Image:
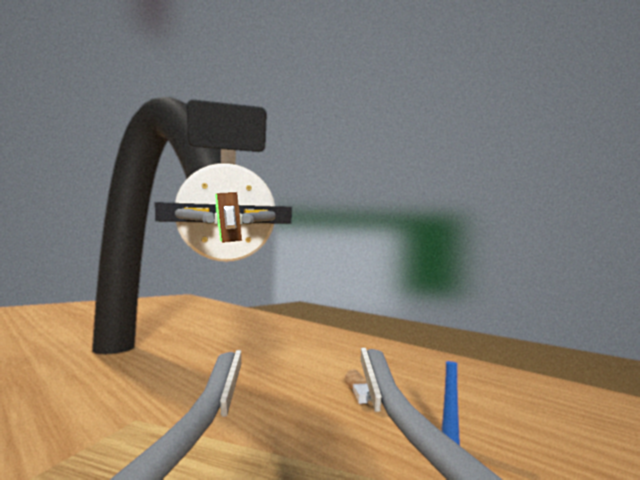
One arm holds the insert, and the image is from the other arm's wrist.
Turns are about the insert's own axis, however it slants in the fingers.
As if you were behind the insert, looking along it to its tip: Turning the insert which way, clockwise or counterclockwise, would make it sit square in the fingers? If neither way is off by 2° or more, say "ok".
counterclockwise
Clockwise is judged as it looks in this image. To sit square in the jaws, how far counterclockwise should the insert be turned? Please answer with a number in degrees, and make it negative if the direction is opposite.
-6
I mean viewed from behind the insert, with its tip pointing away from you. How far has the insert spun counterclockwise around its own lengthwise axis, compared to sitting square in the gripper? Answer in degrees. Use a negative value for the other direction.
-6
